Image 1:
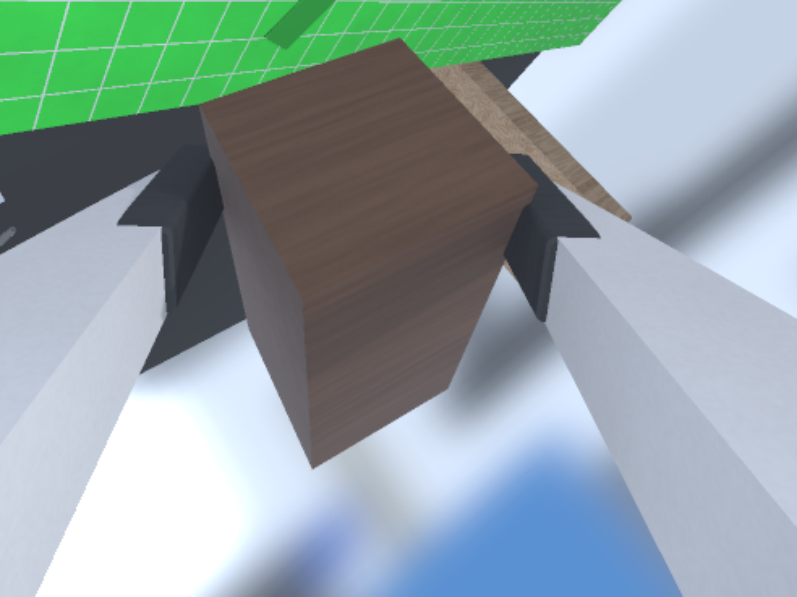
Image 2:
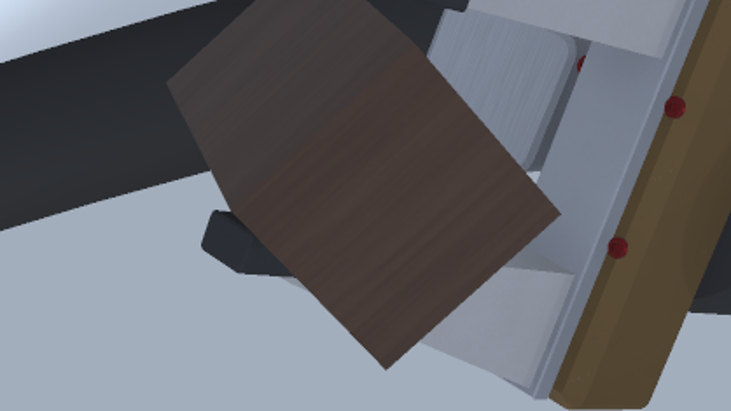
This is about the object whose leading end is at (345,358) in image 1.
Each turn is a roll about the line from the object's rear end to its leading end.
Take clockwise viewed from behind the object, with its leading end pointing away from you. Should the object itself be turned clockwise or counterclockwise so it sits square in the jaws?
Clockwise
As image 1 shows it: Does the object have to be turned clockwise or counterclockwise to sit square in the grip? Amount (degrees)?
Clockwise, 29 degrees
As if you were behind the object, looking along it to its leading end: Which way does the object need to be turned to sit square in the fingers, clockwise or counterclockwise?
Clockwise
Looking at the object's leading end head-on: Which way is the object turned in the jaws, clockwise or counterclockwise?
Clockwise
